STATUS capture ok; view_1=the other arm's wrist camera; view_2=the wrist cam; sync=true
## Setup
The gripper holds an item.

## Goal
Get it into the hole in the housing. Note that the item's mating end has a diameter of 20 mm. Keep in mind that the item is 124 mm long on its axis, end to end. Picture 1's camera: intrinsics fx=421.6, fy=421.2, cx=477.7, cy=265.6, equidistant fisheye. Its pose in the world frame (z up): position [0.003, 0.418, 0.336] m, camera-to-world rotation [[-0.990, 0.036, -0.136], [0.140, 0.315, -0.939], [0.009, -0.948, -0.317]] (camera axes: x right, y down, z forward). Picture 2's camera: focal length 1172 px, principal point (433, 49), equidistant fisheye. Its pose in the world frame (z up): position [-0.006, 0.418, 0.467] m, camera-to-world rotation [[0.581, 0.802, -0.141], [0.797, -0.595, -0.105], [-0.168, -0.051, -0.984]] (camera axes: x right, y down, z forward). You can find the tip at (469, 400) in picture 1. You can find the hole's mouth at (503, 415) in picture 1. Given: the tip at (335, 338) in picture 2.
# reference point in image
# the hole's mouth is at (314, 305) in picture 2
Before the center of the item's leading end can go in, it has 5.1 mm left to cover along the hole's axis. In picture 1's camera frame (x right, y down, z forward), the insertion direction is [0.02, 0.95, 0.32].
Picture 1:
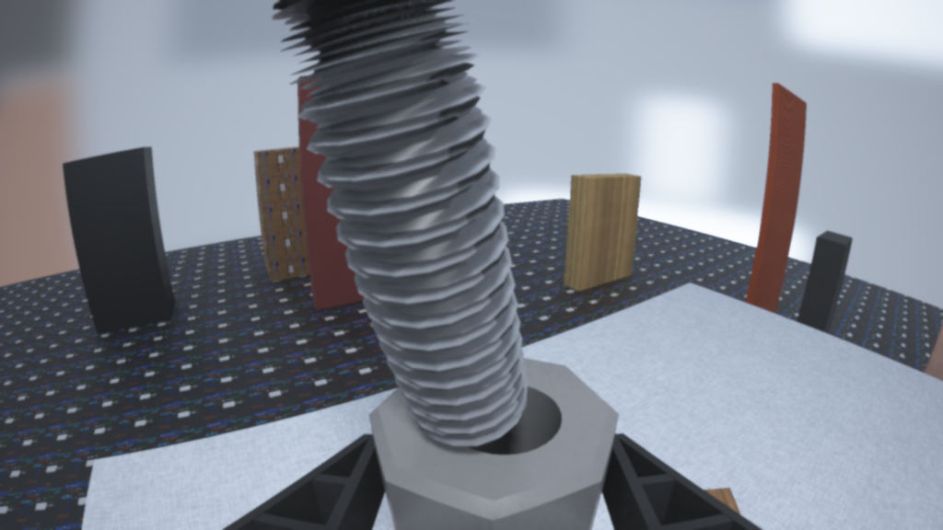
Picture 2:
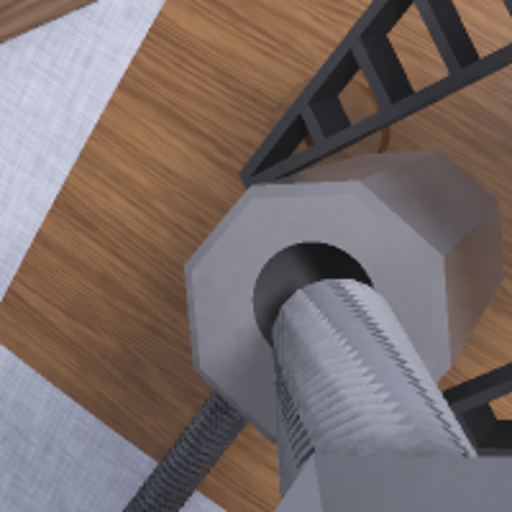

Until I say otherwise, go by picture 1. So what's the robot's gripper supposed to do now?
Swing the item's tail end 8 degrees right and 15 degrees away from the camera, pivoting on its tip. Shift the item 5.8 mm right and 2.2 mm away from the camera. Then slide it straight in.
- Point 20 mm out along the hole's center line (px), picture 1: (505, 314)
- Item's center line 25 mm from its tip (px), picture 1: (436, 281)
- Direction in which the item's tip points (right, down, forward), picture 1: [0.16, 0.82, 0.55]
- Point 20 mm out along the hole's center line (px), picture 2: (278, 330)
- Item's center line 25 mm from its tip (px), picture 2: (347, 378)
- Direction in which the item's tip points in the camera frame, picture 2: [-0.15, 0.03, 0.99]
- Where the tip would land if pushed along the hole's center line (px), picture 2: (342, 331)
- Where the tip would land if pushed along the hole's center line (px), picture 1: (470, 423)
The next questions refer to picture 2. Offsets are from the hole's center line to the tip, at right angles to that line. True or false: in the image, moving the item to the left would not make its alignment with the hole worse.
True
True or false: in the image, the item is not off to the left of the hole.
True
